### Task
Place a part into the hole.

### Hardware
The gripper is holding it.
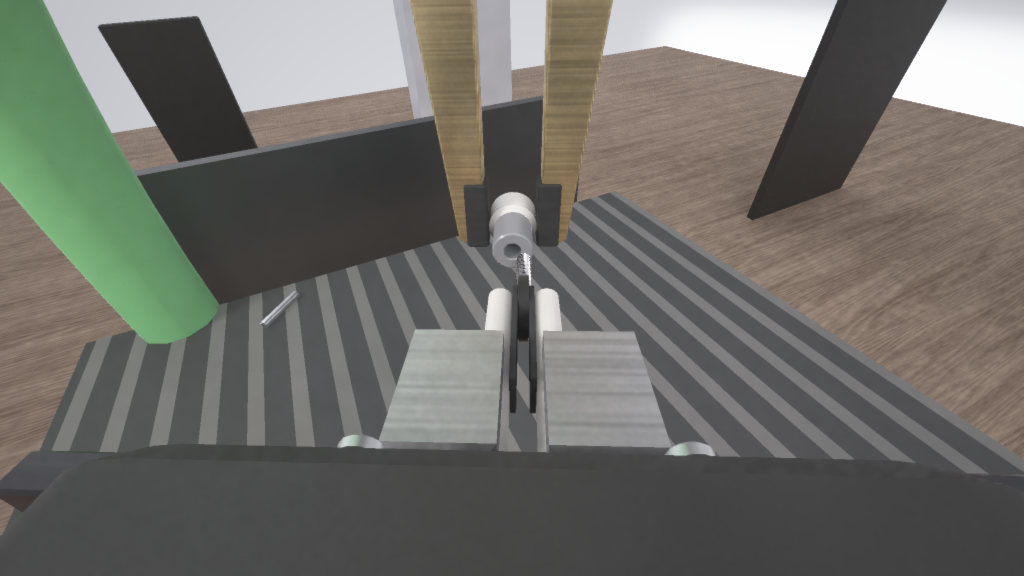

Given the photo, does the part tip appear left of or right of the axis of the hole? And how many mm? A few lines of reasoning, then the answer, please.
Leading end at (523, 259), hole at (512, 251)
Gap along the axis ≈ 0.3 mm
Pushed straight in, it lands at (523, 258)
Its miss has a component of 11.1 px right
Scale that way ≈ 3.73 px/mm
Offset = 11.1 / 3.73 = 3.0 mm
So: right, 3.0 mm

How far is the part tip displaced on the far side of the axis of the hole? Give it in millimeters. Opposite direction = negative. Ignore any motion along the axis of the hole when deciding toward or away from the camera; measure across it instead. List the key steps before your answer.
Leading end at (523, 259), hole at (512, 251)
Gap along the axis ≈ 0.3 mm
Pushed straight in, it lands at (523, 258)
Its miss has a component of 7.0 px away from the camera
Scale that way ≈ 3.15 px/mm
Offset = 7.0 / 3.15 = 2.2 mm
So: 2.2

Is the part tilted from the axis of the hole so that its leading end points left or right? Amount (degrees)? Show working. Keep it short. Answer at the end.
Leading end at (523, 259)
20 mm back along its center line: (523, 305)
If it were straight, that would be at (525, 306)
The difference has a component of 2.1 px left
At about 4.38 px/mm, that's 2.1 / 4.38 = 0.5 mm
Its tail end leans asin(0.5 / 20) = 1° that way, so its leading end points right
So: right, 1°

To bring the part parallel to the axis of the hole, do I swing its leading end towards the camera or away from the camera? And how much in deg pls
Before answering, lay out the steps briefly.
If it were straight, the part would be seen about 33° from end-on
It's seen about 32° from end-on
Its tail end leans 33 - 32 = 1° towards the camera, so its leading end points away from the camera
So: towards, 1°
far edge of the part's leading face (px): (523, 265)
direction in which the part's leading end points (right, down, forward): [0.04, -0.59, 0.81]
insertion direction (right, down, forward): [0.02, -0.61, 0.79]
